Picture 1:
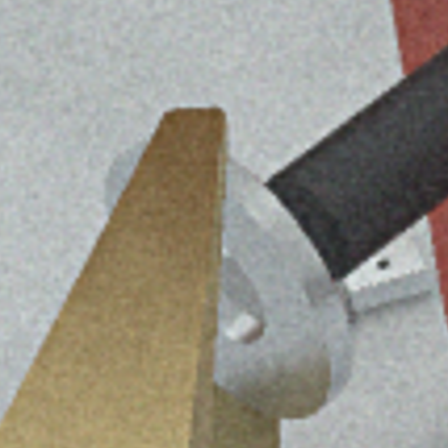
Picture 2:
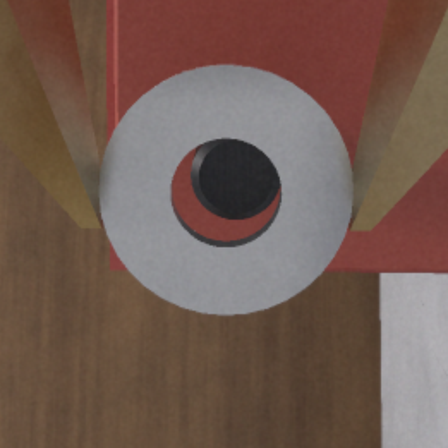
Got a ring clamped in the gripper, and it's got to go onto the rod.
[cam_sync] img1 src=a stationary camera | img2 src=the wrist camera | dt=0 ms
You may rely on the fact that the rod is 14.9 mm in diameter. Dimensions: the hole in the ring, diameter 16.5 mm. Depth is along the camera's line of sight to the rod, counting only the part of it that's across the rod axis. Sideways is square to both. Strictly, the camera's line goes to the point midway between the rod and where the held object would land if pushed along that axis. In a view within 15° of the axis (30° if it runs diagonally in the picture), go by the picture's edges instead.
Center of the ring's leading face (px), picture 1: (240, 265)
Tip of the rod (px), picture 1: (298, 234)
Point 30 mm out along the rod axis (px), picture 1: (113, 375)
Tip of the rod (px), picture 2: (236, 177)
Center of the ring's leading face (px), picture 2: (226, 188)
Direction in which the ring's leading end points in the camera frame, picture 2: [-0.01, -0.30, 0.95]
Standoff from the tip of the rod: 9.1 mm
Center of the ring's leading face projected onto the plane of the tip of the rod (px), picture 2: (226, 178)
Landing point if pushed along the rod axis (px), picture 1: (295, 224)

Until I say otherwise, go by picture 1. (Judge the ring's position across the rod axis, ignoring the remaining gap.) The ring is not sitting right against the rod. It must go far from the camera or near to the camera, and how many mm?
Far from the camera, by 1.1 mm.

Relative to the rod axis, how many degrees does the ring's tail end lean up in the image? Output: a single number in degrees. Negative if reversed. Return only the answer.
0

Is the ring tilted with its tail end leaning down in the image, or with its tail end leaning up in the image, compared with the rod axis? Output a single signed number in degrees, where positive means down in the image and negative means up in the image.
0

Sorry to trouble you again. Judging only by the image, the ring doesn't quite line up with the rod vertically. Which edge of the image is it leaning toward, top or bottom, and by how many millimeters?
Top, 1.2 mm

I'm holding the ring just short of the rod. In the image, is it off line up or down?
up
